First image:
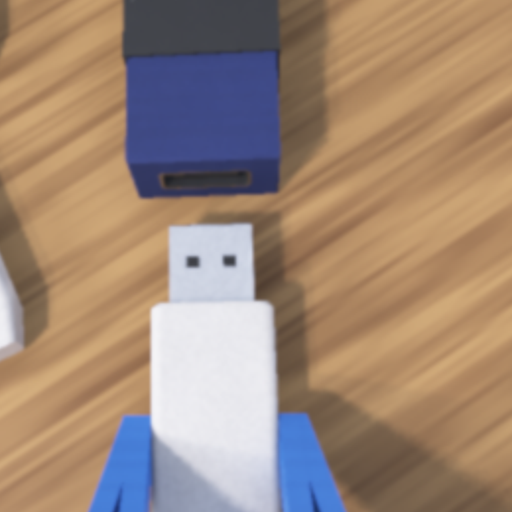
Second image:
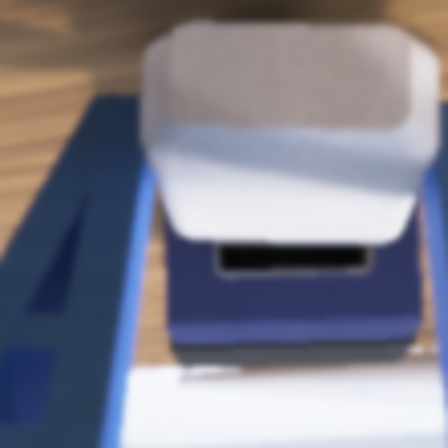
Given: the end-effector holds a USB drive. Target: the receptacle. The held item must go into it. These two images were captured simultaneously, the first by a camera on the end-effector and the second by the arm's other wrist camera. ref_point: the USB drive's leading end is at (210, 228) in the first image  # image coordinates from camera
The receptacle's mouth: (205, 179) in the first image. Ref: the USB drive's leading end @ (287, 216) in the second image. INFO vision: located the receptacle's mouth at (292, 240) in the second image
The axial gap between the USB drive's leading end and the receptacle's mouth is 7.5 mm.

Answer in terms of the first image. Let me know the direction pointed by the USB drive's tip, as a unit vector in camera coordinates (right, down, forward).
[-0.02, -0.96, 0.27]

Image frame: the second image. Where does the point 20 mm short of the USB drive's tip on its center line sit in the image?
(288, 169)

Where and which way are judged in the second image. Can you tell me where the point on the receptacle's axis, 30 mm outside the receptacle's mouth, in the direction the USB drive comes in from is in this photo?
(298, 178)

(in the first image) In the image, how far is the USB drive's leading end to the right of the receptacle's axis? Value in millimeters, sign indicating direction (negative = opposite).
+0.6

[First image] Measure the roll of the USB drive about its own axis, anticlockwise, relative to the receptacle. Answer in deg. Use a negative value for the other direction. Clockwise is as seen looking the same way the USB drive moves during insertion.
-3

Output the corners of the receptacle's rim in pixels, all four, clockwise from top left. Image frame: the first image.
(161, 174), (248, 171), (248, 184), (165, 187)

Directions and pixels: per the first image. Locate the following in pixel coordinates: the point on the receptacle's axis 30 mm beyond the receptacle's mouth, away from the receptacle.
(208, 379)

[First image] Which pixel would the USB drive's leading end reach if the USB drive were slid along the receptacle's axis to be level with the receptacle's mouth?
(209, 181)

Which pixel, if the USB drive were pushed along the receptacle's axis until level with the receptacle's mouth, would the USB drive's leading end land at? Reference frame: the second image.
(286, 230)

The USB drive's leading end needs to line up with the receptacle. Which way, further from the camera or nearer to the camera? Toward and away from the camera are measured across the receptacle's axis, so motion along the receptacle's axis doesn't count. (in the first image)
nearer
